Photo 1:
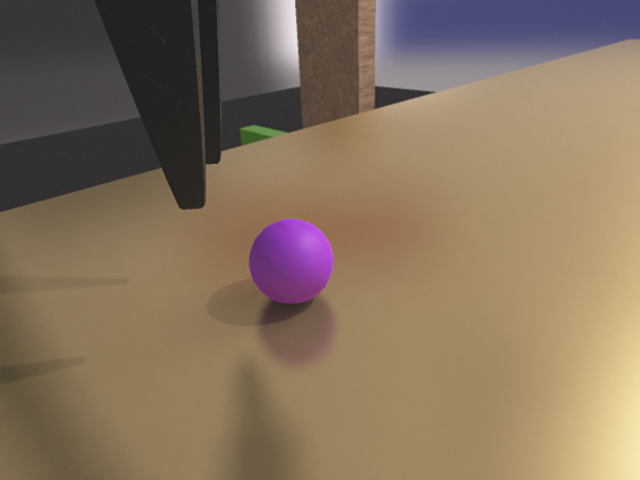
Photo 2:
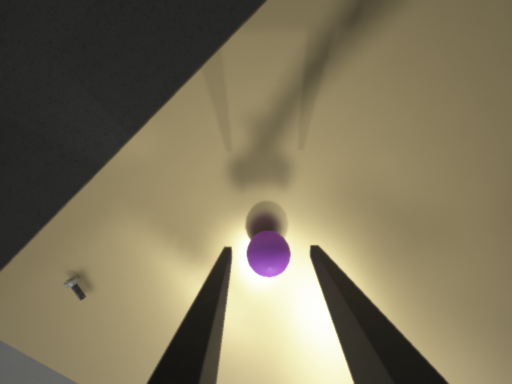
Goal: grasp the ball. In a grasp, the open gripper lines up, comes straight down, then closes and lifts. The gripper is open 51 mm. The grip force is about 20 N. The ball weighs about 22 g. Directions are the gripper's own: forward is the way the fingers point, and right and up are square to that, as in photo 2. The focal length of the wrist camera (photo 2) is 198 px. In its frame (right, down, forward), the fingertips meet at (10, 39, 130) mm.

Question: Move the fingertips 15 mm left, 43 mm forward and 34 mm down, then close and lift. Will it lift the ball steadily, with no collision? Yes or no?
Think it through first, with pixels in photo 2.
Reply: Open fingertips: (222, 254) and (278, 253)
Their height above the table: 22 mm
Way in: a finger hits the ball at (280, 265).
Answer: No
